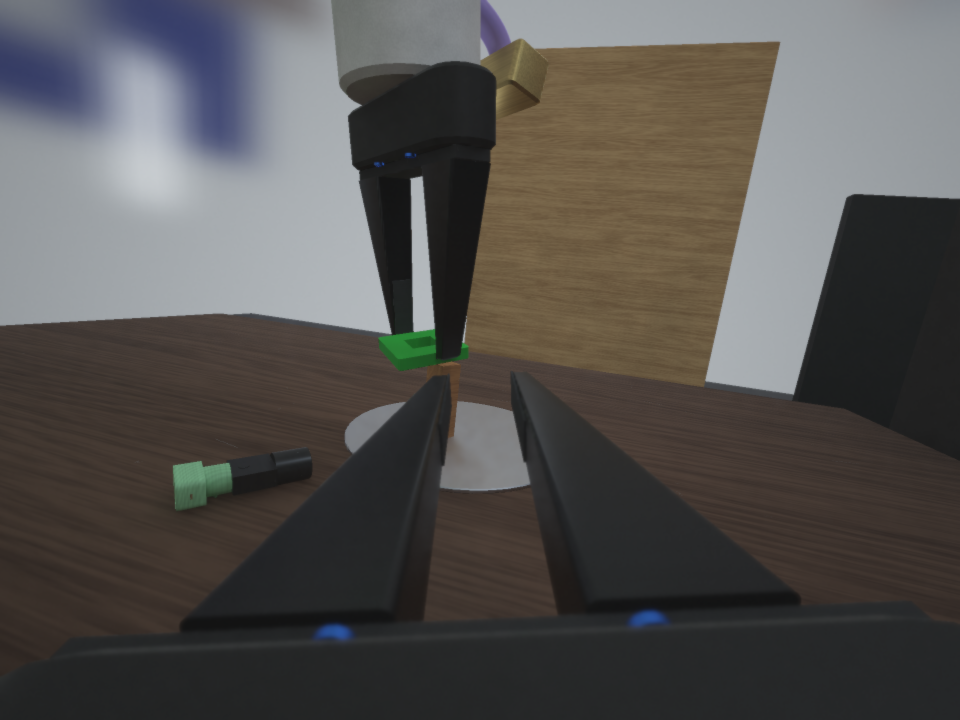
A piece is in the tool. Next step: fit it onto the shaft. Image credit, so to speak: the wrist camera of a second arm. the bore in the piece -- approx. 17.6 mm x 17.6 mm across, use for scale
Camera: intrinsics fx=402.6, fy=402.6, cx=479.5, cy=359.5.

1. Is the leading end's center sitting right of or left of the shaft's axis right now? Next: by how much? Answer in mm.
left, 14.8 mm

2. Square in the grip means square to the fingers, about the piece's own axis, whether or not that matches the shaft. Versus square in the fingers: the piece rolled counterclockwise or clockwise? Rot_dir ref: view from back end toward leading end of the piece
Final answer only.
clockwise

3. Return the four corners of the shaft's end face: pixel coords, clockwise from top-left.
[427, 361], [445, 359], [461, 364], [443, 366]

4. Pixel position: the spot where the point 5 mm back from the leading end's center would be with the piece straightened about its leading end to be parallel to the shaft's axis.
[423, 345]

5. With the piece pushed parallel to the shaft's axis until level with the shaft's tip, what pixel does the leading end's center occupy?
[421, 372]

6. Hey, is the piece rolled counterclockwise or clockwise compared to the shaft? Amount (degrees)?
clockwise, 17 deg

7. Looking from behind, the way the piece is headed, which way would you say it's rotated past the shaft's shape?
Clockwise.

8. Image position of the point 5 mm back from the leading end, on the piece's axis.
[422, 345]

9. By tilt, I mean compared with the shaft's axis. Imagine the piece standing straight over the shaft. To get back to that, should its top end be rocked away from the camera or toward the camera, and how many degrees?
Away from the camera, 10 degrees.

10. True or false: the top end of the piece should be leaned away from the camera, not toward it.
True

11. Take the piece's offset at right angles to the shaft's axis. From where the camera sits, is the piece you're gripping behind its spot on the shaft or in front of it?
In front

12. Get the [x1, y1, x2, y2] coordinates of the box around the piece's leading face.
[378, 338, 469, 371]

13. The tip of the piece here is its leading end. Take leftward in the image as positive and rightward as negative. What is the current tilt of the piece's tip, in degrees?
-7°

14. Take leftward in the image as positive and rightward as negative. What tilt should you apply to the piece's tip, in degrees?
7°

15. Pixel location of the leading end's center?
[422, 353]

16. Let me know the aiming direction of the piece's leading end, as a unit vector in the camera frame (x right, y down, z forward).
[0.00, 0.93, 0.37]

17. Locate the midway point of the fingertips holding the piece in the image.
[424, 348]

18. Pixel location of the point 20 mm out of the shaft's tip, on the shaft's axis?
[447, 334]

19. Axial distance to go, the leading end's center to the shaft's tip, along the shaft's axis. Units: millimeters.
12.0 mm

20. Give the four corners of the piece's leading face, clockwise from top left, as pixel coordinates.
[378, 348], [441, 338], [469, 358], [399, 371]

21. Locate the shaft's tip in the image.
[444, 362]

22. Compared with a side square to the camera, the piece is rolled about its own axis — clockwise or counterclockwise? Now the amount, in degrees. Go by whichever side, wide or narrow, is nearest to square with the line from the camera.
counterclockwise, 19 deg
